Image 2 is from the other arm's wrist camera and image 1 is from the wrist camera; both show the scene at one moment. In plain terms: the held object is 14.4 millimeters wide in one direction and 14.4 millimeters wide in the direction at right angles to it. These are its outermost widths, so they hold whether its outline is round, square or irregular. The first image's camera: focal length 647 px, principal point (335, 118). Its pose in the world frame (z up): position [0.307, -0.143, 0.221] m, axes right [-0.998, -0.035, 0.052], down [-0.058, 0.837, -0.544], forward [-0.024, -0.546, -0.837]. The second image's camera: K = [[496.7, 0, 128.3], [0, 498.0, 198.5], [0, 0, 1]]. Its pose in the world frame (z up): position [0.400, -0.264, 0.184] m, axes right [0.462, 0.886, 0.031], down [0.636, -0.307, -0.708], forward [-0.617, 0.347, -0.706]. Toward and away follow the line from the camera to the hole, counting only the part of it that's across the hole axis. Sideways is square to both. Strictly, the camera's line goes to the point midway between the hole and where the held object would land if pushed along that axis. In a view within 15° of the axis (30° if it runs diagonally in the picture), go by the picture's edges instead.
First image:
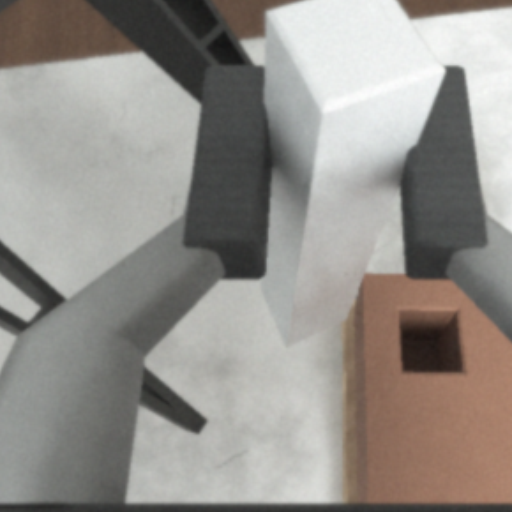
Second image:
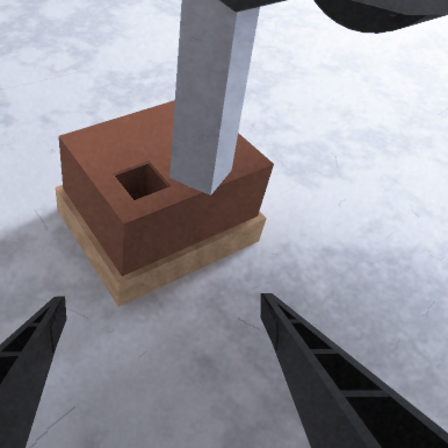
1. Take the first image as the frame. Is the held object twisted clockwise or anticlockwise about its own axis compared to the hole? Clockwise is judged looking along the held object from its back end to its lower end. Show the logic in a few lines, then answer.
Across its lower end, its midline runs from (275, 316) to (329, 292)
Matched to the hole, that would run from (272, 303) to (332, 305)
So it's rolled about 26° anticlockwise
So: anticlockwise

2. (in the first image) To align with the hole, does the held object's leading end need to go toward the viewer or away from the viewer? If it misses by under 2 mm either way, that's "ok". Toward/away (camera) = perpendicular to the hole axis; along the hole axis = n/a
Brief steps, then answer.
The first image: lower end at (302, 304), hole at (430, 339)
The second image: lower end at (200, 175), hole at (141, 179)
Let g be the gap along the axis, d the offset away from the first image's camera, and s the offset to the right in the first image
s ≈ -31.5 mm
In the first image it looks -10.8 mm out along the axis: 0.31 g + 0.91 d + 0.27 s = -10.8
In the second image it looks 2.6 mm out along the axis: 0.74 g - 0.14 d + 0.66 s = 2.6
Solving: g = 29.2 mm, d = -12.5 mm
So: away

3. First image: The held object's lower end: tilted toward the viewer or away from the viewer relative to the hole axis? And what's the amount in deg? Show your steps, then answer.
If it were straight, the held object would be seen about 17° from end-on
It's seen about 18° from end-on
Its back end leans 18 - 17 = 1° away from the viewer, so its lower end points toward the viewer
So: toward, 1°

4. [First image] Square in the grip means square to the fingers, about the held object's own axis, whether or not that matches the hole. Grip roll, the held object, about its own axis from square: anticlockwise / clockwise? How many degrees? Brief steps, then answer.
Across its lower end, its midline runs from (275, 316) to (329, 292)
Square in the fingers, that would run from (272, 303) to (332, 305)
So it's rolled about 26° anticlockwise
So: anticlockwise, 26°

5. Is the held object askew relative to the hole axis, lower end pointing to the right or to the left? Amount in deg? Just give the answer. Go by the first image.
left, 3°

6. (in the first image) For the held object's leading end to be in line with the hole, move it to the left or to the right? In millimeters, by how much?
right, 31.5 mm

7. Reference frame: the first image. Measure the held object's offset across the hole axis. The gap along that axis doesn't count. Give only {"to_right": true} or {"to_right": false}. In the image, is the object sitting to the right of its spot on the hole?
{"to_right": false}

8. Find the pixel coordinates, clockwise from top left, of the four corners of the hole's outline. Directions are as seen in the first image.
(398, 309), (457, 309), (463, 371), (402, 371)

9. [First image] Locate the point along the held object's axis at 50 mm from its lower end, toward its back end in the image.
(322, 204)

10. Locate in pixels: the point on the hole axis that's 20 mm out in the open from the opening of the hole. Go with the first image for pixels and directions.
(445, 317)

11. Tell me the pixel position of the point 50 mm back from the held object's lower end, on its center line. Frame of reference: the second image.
(219, 21)

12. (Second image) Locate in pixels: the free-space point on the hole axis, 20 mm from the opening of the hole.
(144, 140)

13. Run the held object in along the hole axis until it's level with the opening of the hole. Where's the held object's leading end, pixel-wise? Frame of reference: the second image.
(189, 236)

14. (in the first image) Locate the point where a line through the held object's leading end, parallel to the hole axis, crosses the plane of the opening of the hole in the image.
(301, 338)
